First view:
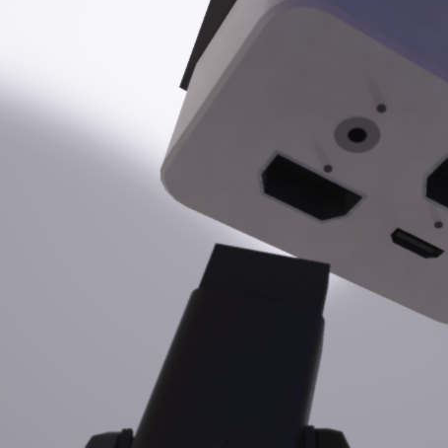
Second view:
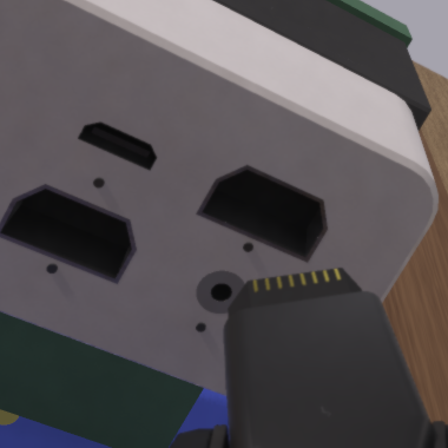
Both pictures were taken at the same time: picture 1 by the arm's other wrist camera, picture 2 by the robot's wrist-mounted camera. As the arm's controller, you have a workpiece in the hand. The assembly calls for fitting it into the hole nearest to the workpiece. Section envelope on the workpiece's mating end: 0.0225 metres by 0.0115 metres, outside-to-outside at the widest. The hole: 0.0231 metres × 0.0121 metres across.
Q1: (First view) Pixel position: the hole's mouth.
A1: x=307, y=191

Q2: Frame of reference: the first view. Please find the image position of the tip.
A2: x=272, y=271

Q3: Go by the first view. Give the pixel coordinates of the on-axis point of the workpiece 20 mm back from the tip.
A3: x=245, y=364

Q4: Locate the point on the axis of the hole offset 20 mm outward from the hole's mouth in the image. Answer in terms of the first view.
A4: x=302, y=259

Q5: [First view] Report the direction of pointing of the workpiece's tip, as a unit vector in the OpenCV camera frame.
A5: [0.19, -0.59, 0.78]

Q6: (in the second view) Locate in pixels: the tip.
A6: x=296, y=303

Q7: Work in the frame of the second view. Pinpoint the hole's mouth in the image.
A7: x=269, y=210

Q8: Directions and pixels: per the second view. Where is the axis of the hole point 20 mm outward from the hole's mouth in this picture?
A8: x=263, y=265

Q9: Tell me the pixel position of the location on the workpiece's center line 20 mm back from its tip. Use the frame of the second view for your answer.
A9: x=313, y=378

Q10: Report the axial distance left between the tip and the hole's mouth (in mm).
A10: 26

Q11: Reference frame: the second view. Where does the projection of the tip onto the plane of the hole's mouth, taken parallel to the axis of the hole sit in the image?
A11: x=298, y=225

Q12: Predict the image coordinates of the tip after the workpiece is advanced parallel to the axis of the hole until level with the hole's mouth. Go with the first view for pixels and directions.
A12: x=283, y=178

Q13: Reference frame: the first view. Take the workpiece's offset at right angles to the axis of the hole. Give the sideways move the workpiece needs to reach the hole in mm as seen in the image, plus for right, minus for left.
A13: +6 mm

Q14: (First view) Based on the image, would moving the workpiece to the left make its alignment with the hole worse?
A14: Yes

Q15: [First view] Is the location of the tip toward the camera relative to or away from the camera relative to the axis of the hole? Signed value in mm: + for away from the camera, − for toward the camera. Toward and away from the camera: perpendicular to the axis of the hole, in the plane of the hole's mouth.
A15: -3

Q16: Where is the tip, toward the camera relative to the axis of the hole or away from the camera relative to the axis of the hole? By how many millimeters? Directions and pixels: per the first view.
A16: 3 mm toward

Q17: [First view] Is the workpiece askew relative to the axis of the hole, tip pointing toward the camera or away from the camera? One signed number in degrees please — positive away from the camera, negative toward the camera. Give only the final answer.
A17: -2

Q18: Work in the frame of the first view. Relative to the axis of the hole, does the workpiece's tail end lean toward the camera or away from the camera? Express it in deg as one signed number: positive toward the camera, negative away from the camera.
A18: -2

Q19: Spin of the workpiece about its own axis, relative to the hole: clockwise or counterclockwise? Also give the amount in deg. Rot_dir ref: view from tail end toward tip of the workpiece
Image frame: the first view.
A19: 30° counterclockwise

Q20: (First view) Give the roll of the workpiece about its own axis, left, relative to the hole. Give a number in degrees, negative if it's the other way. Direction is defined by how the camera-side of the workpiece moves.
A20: 30

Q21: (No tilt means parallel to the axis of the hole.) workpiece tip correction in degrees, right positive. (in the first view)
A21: -8
